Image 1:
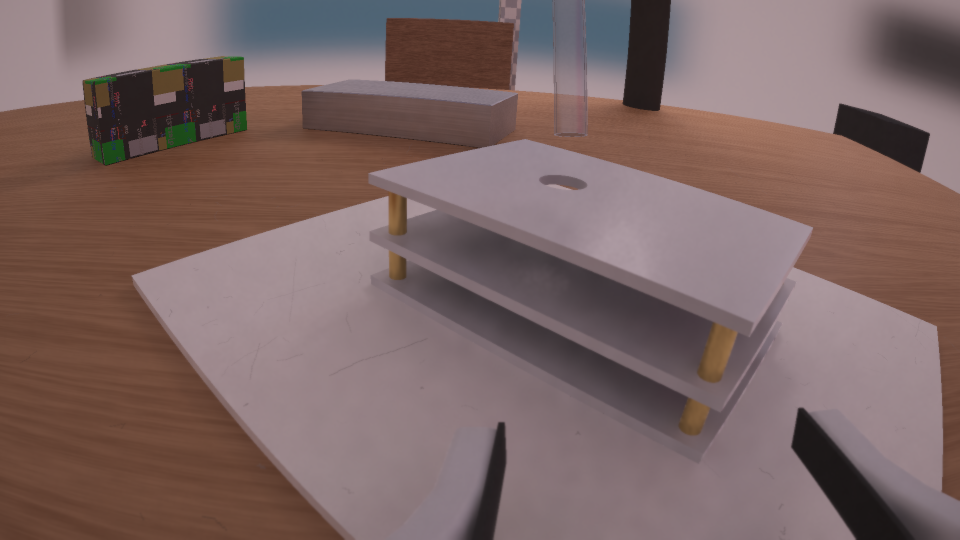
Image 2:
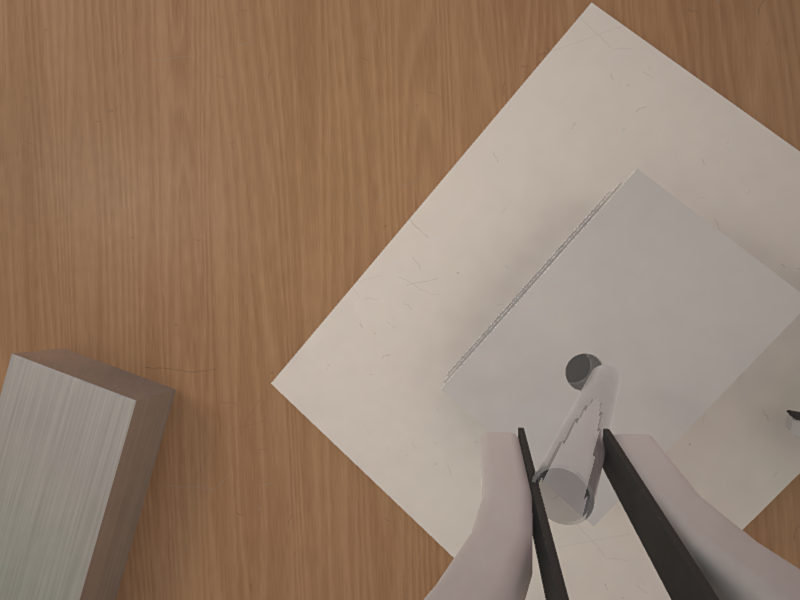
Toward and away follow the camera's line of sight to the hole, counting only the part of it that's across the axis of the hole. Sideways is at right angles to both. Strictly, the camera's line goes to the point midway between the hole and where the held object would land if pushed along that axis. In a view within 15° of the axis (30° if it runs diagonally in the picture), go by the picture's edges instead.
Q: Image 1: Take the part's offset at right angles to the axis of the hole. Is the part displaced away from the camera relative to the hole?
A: No
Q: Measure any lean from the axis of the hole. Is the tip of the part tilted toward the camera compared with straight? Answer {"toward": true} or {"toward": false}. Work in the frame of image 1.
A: {"toward": true}
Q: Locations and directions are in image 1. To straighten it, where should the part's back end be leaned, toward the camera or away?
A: It should be leaned toward the camera.
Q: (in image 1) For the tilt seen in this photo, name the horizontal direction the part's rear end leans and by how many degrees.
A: Left, 6°
